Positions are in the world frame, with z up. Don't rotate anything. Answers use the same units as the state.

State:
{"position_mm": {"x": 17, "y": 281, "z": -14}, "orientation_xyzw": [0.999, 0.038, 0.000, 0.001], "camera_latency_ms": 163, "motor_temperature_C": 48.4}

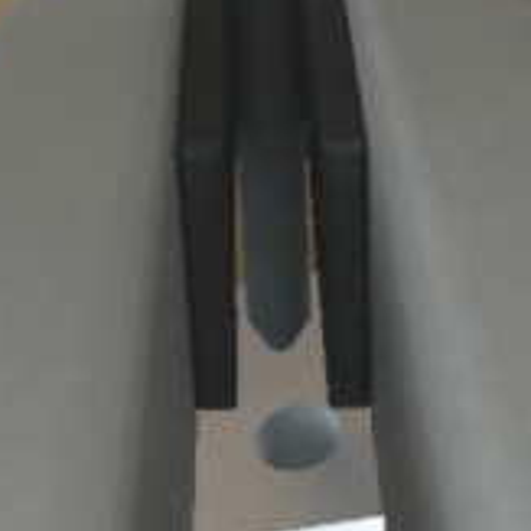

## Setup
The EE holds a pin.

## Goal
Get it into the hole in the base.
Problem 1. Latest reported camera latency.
163 ms
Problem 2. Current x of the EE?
17 mm
